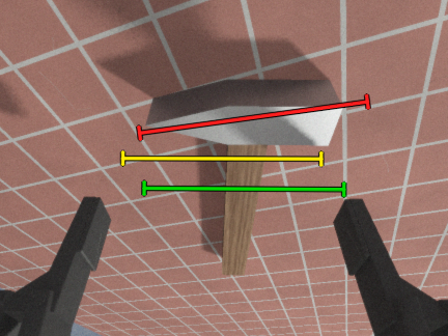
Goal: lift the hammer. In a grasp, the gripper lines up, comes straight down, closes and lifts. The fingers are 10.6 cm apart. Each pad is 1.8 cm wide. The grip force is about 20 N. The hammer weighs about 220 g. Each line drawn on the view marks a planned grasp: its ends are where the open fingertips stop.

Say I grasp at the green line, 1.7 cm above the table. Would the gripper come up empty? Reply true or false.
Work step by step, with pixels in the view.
Open fingertips: [144, 188] and [344, 189]
Way in: clear.
Between the pads: nothing. They close 0.2 cm short of it.
Answer: true
